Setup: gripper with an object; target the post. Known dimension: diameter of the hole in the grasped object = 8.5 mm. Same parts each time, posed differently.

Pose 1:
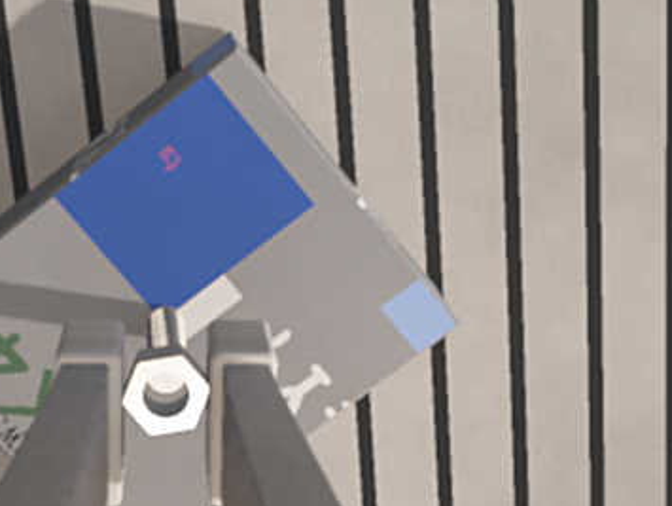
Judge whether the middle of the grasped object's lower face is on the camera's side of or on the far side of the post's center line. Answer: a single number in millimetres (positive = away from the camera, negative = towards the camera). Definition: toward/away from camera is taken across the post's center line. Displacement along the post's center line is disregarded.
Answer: -4.6

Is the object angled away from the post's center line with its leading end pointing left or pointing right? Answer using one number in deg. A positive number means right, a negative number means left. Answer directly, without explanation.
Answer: -1.3

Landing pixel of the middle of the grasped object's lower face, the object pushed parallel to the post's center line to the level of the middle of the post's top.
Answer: (165, 351)

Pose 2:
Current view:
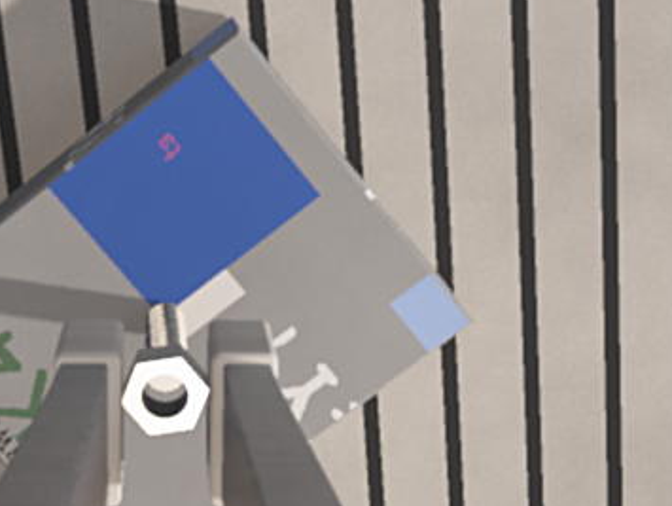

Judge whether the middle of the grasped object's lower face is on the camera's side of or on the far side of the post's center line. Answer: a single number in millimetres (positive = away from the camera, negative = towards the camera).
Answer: 0.0

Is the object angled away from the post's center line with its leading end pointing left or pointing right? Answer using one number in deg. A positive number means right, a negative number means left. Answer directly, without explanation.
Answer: 0.0

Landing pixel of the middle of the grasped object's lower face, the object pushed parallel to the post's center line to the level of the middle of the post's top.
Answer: (165, 372)

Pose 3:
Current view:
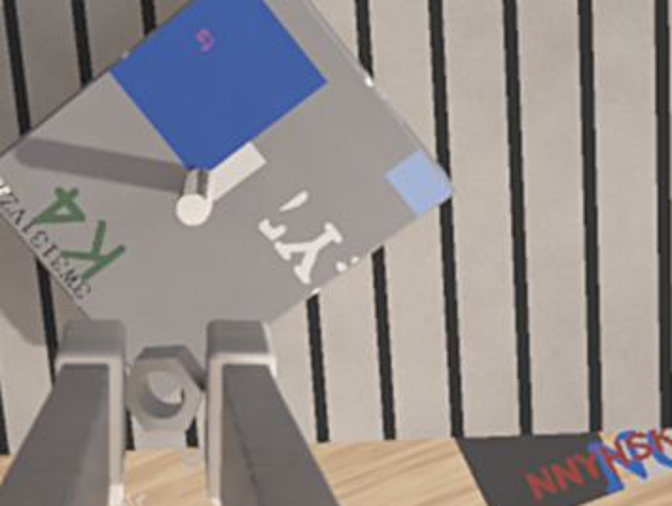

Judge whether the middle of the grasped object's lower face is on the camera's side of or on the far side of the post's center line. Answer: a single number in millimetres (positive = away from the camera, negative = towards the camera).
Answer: 14.3

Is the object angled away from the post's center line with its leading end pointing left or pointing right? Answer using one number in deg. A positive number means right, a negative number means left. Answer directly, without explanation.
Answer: 9.3

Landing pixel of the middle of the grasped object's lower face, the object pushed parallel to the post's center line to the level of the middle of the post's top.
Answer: (197, 273)

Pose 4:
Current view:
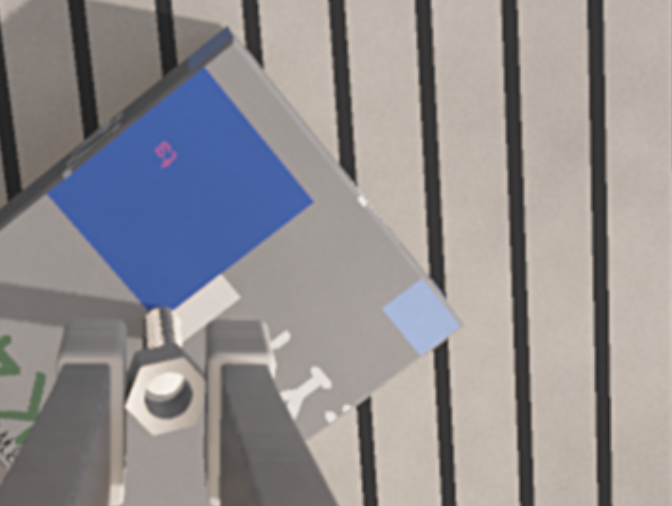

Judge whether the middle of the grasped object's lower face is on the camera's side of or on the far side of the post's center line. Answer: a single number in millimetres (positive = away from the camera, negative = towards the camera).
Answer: -2.4

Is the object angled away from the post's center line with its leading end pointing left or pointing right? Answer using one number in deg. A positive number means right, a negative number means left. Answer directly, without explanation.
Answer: -10.8

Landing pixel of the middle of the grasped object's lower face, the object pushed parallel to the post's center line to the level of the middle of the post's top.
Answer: (161, 363)

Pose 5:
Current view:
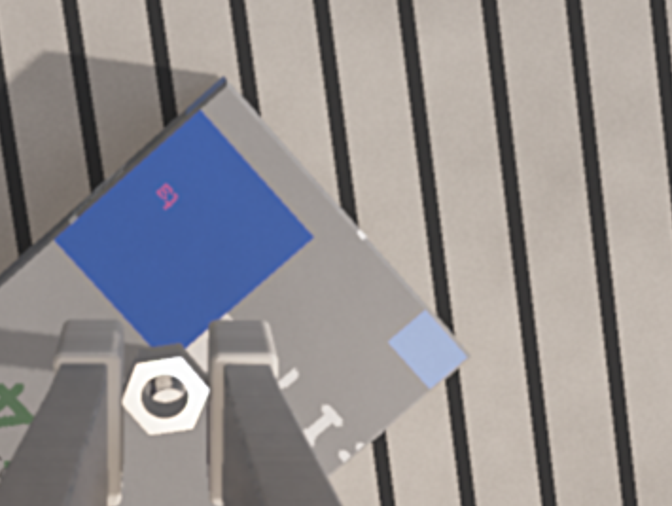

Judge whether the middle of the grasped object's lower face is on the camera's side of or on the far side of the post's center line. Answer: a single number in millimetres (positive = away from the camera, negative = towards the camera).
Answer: -8.5

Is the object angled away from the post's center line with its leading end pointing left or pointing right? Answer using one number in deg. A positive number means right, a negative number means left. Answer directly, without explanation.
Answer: -1.5

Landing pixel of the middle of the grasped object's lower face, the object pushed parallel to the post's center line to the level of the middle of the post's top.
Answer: (166, 363)

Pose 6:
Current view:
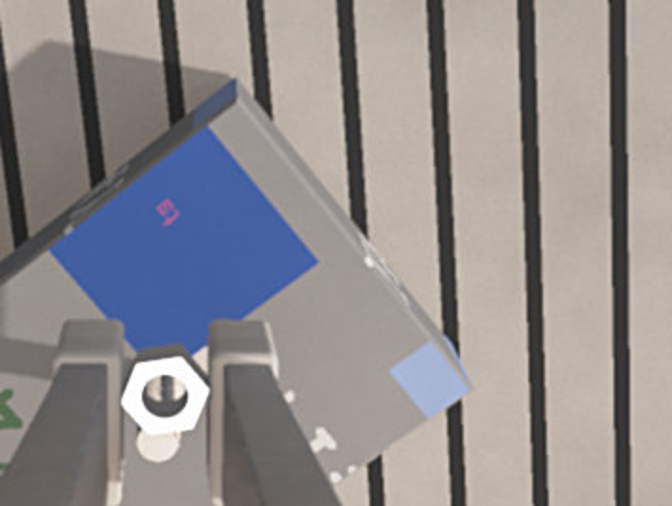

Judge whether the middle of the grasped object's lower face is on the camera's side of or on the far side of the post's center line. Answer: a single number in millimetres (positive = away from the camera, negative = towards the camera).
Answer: -13.3

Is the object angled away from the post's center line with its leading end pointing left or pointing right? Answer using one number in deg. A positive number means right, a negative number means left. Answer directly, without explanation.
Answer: -2.7

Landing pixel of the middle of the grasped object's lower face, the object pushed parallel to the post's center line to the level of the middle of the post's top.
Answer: (165, 375)

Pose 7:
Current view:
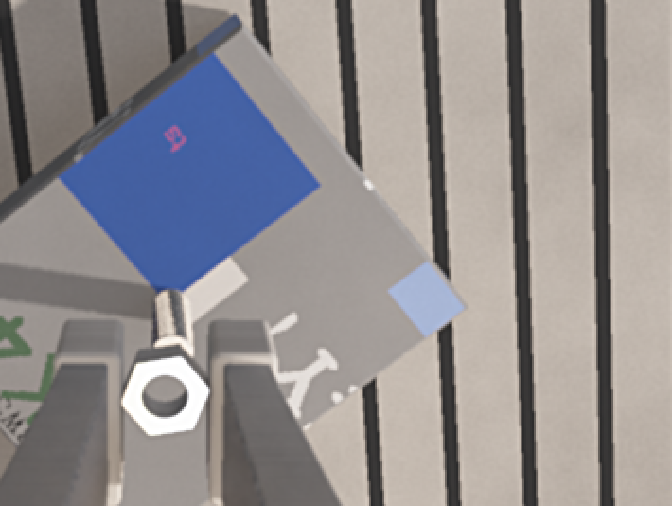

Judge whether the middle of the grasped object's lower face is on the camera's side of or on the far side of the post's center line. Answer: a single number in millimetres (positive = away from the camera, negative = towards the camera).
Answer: 0.0

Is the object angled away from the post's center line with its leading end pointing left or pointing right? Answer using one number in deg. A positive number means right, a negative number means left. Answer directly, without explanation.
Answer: -0.5

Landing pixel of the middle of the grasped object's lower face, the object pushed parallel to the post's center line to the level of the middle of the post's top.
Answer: (165, 354)

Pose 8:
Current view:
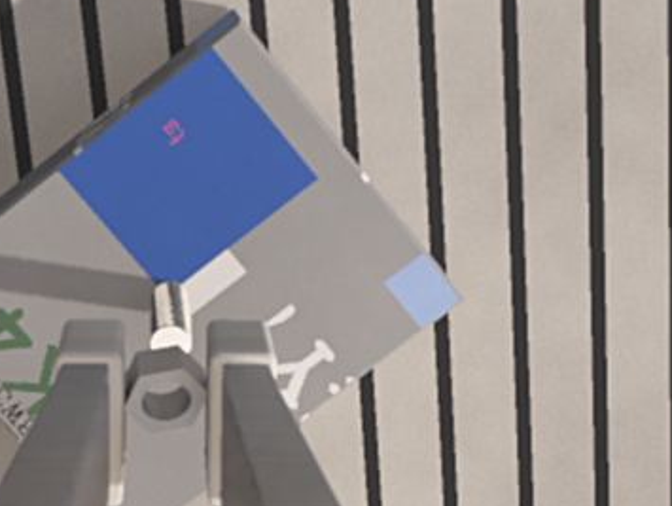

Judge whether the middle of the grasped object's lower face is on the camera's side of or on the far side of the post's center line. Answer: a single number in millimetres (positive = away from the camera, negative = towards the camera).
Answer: -0.1

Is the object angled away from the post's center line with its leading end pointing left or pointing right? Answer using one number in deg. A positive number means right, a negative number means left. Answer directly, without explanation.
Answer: -5.9

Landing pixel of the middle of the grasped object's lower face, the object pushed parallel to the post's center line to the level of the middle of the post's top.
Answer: (162, 344)
